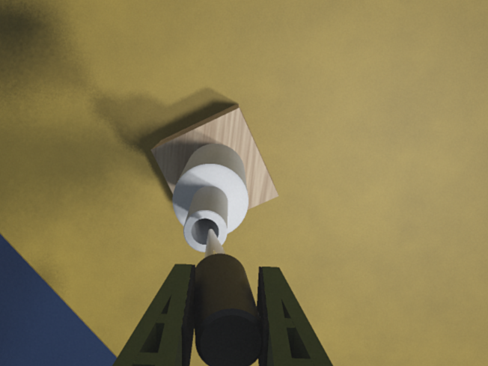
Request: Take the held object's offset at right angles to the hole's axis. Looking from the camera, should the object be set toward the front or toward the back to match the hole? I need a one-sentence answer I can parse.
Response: It should be set toward the back.

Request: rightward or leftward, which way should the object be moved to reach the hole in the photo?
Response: leftward

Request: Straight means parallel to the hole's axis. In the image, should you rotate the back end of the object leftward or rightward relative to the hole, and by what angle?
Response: Leftward, 5°

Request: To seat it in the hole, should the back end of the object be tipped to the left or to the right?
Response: left

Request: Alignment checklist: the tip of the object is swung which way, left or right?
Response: left
